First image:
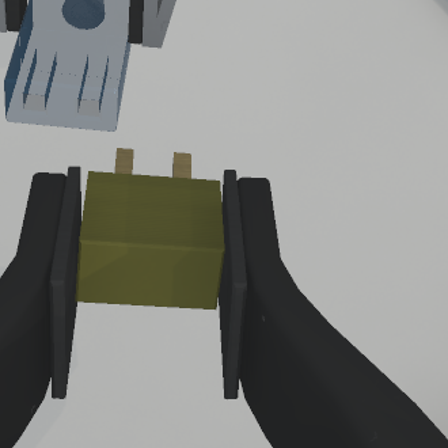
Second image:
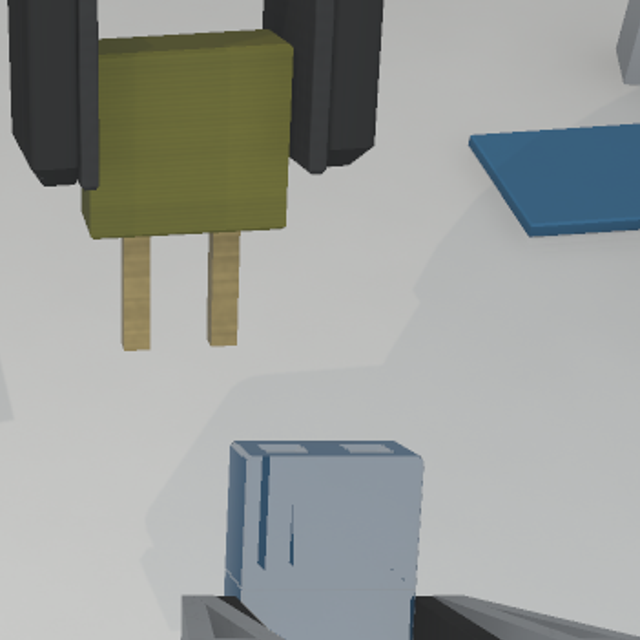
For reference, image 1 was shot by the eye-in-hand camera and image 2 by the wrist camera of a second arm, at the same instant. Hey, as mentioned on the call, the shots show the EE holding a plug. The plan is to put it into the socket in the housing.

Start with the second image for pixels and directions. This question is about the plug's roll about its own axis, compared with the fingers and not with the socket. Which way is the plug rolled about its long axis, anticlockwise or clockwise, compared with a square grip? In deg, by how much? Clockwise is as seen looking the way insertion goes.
Clockwise, 3.3°
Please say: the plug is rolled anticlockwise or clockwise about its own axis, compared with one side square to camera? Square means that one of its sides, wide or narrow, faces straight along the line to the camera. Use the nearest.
Anticlockwise
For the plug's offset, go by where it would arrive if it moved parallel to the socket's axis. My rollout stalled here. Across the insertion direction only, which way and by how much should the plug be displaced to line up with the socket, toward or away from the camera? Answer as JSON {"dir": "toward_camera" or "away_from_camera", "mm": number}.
{"dir": "away_from_camera", "mm": 4}
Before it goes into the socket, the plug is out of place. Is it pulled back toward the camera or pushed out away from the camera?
Pulled back
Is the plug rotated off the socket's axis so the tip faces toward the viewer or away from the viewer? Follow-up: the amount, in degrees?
Away, 13.2°
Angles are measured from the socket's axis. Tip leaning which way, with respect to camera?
Away from the camera.
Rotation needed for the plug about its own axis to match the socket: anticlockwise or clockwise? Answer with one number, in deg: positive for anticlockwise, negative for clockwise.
+1.2
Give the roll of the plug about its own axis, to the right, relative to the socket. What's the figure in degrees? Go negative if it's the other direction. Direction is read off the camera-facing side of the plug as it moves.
-1.2
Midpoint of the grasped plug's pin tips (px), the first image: (153, 158)
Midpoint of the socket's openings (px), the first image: (60, 107)
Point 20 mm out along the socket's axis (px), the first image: (37, 204)
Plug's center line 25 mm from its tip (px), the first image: (149, 264)
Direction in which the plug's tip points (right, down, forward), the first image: [-0.08, -0.46, 0.88]
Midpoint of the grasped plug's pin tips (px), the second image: (178, 343)
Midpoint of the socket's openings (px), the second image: (324, 448)
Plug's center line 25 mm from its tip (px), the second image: (182, 71)
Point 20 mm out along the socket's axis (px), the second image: (335, 236)
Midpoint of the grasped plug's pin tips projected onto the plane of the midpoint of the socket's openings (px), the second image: (175, 450)
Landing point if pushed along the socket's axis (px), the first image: (159, 111)
